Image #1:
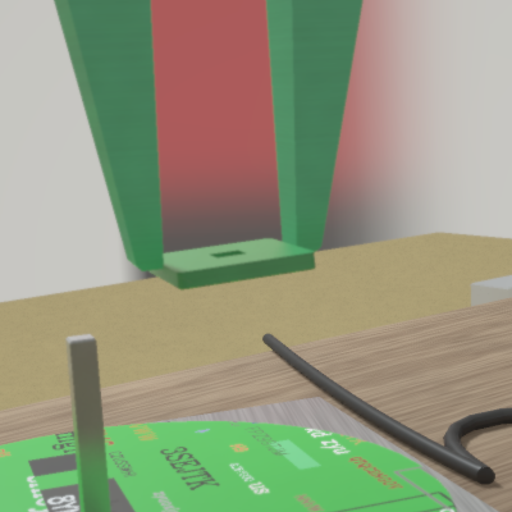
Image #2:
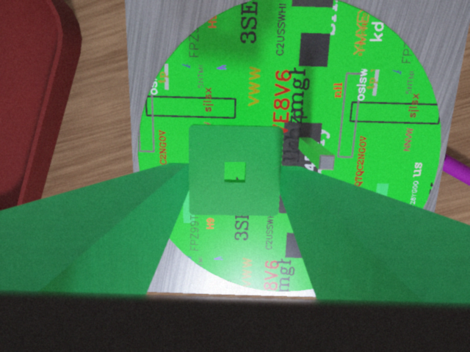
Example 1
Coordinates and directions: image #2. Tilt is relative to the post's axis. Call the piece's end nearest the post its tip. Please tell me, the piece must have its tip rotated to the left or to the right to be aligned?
To the right.
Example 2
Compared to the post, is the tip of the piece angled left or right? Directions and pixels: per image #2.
Left.
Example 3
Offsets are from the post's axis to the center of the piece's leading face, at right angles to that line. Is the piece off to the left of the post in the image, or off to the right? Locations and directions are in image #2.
It's off to the left.
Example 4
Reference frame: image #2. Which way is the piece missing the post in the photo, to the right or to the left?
It's missing it to the left.
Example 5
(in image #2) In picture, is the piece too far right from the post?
No
